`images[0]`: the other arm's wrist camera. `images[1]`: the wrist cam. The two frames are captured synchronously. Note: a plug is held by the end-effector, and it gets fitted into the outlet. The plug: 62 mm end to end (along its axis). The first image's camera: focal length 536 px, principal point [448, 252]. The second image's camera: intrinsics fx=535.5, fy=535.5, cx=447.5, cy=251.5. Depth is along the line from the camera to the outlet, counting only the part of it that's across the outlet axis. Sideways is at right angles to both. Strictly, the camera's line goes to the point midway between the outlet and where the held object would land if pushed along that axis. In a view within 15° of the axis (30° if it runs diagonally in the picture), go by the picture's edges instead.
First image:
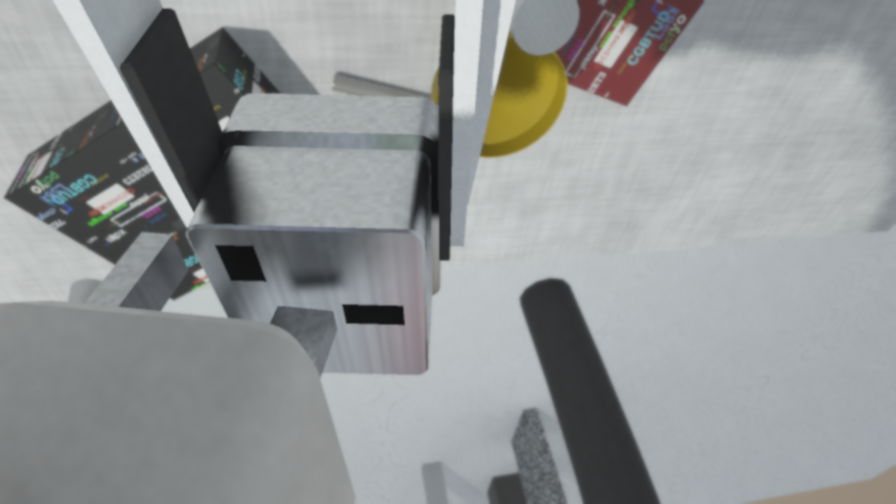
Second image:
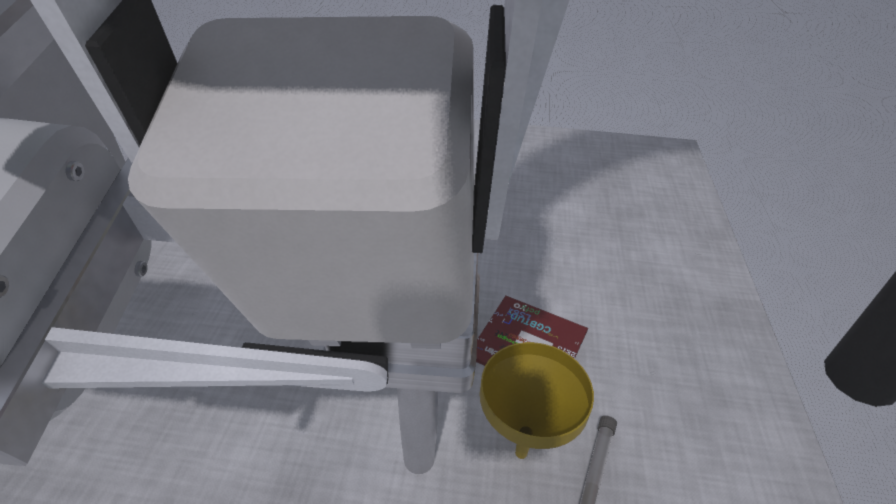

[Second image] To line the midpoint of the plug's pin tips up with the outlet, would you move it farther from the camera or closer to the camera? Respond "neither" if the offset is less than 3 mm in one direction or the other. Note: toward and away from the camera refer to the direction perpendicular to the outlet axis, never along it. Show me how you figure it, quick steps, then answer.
The second image: tip at [382, 300], outlet at [402, 275]
The first image: tip at [258, 310], outlet at [324, 313]
Let g be the gap along the axis, d the offset away from the second image's camera, and s the offset to the right in the second image
s ≈ -5.2 mm
In the second image it looks -5.2 mm out along the axis: 0.56 g + 0.83 d + 0.03 s = -5.2
In the first image it looks 1.2 mm out along the axis: 0.82 g - 0.27 d + 0.5 s = 1.2
Solving: g = 2.2 mm, d = -7.5 mm
Answer: farther

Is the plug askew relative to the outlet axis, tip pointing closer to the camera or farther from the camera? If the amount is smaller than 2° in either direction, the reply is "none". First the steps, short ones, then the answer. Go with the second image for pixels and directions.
If it were straight, the plug would be seen about 32° from end-on
It's seen about 27° from end-on
Its rear end leans 32 - 27 = 5° closer to the camera, so its tip points farther from the camera
Answer: farther

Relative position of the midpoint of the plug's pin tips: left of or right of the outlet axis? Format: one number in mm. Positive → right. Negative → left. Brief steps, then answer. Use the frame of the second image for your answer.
Tip at [382, 300], outlet at [402, 275]
Gap along the axis ≈ 2.1 mm
Pushed straight in, it lands at [382, 304]
Its miss has a component of 22.4 px left
Scale that way ≈ 4.26 px/mm
Offset = 22.4 / 4.26 = 5.3 mm
Answer: -5.3

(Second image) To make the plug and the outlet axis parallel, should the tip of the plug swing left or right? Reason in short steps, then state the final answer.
Tip at [382, 300]
50 mm back along its center line: [330, 154]
If it were straight, that would be at [357, 130]
The difference has a component of 29.1 px left
At about 6.72 px/mm, that's 29.1 / 6.72 = 4.3 mm
Its rear end leans asin(4.3 / 50) = 5° that way, so its tip points right
Answer: left
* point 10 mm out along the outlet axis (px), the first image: [311, 372]
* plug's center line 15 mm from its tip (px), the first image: [212, 403]
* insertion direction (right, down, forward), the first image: [0.02, -0.74, 0.68]
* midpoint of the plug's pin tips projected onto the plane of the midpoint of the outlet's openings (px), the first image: [262, 298]
